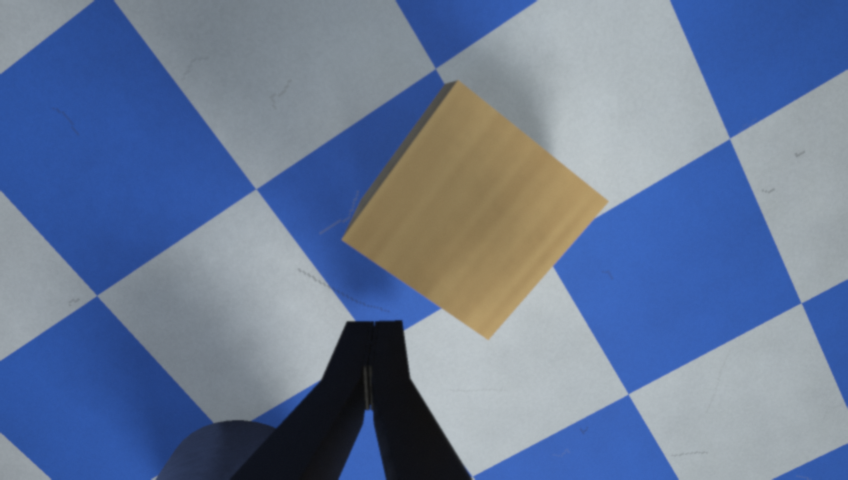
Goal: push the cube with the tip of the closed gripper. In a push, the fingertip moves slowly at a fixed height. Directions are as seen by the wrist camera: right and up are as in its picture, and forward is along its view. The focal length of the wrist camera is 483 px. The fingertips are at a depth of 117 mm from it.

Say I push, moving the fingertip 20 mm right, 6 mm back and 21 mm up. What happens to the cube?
It slides, and turns counterclockwise by about 25° (seen from above).
